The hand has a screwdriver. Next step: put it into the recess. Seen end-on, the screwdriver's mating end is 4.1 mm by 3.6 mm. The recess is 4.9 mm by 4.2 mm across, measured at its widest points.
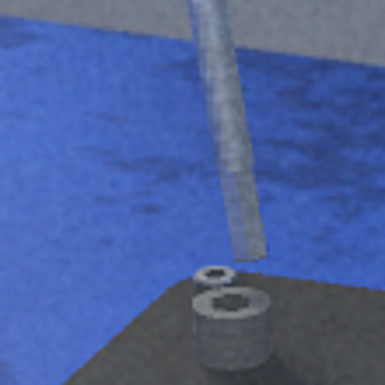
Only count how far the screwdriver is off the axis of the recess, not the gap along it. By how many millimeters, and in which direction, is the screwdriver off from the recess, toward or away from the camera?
5.6 mm away from the camera
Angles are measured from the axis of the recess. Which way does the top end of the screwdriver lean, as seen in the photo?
Left
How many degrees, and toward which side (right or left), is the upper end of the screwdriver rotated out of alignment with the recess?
8° to the left
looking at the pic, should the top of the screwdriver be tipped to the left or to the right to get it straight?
right
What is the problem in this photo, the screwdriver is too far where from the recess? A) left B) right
B
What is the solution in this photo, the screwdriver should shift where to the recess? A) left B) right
A
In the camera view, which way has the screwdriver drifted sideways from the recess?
To the right
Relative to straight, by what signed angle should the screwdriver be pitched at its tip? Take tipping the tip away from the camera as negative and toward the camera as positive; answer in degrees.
-14°
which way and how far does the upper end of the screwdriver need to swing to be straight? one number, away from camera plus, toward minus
-14°
